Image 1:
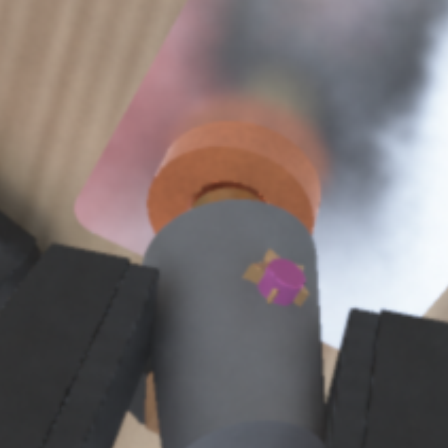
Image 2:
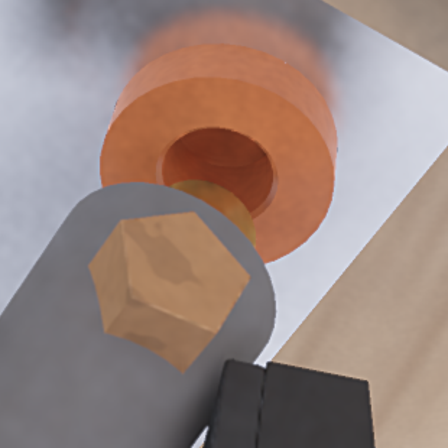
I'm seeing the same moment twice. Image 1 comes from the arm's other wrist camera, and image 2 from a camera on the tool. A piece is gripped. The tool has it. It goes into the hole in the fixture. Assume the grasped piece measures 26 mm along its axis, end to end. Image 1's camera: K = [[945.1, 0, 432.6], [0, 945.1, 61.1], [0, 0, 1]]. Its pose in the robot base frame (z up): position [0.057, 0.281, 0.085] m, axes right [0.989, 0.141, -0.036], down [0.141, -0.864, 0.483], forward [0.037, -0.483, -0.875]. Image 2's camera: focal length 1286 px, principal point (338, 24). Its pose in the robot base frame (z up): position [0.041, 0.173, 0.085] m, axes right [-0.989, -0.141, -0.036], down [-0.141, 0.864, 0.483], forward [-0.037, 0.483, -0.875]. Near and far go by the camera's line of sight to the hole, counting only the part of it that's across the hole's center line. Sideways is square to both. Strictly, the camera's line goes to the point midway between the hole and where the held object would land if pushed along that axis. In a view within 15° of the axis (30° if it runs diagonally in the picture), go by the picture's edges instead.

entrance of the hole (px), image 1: (230, 216)
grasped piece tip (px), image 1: (226, 218)
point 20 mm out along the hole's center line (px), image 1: (170, 385)
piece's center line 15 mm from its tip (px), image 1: (237, 344)
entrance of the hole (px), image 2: (216, 177)
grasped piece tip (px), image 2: (207, 224)
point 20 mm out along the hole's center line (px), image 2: (171, 402)
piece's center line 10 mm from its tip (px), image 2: (139, 320)
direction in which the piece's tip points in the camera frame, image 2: [0.31, -0.43, 0.85]
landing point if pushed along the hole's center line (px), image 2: (211, 200)
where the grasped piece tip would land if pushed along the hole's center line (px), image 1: (233, 200)

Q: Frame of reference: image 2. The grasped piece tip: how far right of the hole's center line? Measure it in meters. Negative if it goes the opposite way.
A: 0.000

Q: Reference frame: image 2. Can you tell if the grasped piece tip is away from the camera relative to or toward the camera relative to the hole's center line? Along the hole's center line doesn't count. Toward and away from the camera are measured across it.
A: away

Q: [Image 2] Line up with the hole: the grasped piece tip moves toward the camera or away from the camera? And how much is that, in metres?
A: 0.002 m toward

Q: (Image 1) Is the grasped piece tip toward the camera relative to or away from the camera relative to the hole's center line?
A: toward

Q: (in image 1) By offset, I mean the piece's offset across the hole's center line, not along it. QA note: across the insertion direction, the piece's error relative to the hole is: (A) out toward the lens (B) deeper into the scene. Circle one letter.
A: A
